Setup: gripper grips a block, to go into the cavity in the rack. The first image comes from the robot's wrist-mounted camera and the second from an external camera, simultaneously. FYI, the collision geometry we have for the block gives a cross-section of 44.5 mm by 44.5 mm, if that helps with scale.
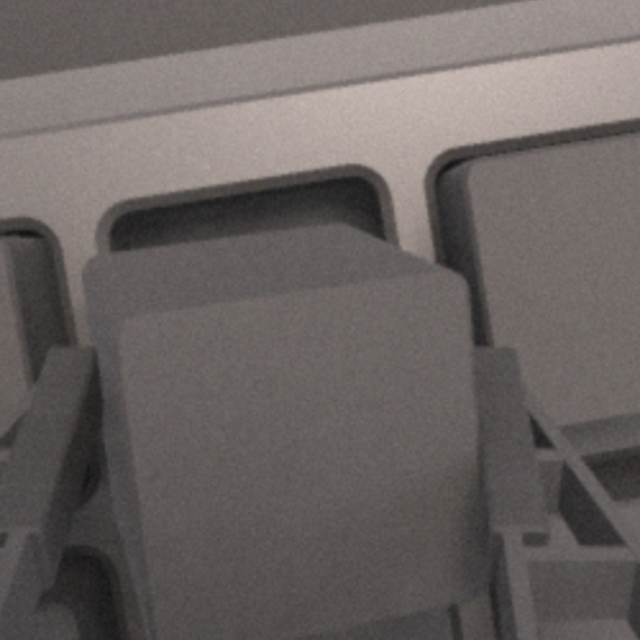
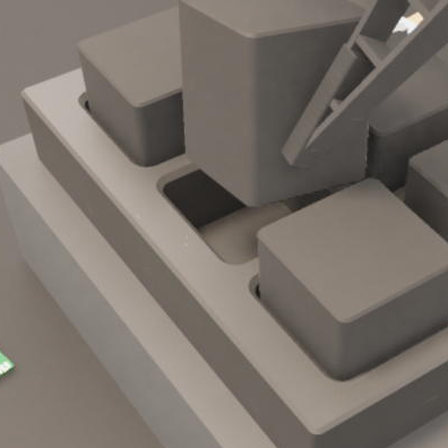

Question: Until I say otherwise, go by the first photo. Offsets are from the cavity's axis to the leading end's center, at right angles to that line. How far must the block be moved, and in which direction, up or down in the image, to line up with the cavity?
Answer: 6.2 mm up

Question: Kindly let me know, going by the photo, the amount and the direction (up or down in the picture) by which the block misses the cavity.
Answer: Down, 6.2 mm

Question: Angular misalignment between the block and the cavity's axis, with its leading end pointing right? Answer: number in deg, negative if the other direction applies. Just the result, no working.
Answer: -13

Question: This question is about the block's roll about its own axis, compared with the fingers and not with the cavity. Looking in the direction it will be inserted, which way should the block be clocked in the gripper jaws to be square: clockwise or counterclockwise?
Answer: Clockwise

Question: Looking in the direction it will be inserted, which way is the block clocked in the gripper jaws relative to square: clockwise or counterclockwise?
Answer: Counterclockwise

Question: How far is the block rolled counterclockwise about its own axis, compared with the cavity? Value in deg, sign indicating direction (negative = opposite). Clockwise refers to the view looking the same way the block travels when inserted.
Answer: -3

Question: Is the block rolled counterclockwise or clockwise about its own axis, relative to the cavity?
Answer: Clockwise

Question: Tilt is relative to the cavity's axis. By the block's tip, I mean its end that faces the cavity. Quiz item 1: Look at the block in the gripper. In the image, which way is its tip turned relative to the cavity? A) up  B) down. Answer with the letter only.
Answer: A

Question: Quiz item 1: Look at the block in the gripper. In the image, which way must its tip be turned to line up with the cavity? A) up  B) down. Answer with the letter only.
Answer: B

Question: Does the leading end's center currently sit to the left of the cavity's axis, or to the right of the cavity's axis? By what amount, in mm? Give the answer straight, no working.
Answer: Left, 4.1 mm

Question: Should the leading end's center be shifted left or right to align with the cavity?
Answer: Right
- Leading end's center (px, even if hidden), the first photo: (236, 371)
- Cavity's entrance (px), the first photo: (263, 328)
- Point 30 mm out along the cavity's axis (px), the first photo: (257, 342)
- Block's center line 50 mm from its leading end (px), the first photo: (310, 466)
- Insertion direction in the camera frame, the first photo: [-0.07, -0.03, 1.00]
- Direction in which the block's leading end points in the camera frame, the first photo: [-0.30, -0.17, 0.94]
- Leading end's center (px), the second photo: (274, 168)
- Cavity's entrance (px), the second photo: (253, 194)
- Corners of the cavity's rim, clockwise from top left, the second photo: (156, 182), (272, 132), (351, 207), (232, 264)
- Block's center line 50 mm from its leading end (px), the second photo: (276, 10)
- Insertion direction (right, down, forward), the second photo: [-0.02, 0.59, 0.81]
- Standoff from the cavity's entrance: 12.2 mm
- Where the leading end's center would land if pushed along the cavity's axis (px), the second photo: (274, 196)
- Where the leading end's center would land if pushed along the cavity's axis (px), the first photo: (239, 364)
